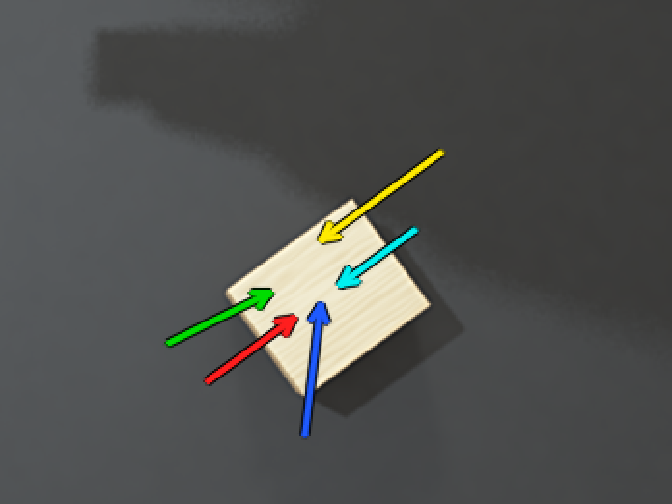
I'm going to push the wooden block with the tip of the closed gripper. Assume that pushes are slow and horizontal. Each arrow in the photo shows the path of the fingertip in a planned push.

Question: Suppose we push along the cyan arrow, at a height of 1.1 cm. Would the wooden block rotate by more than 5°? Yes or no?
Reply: No
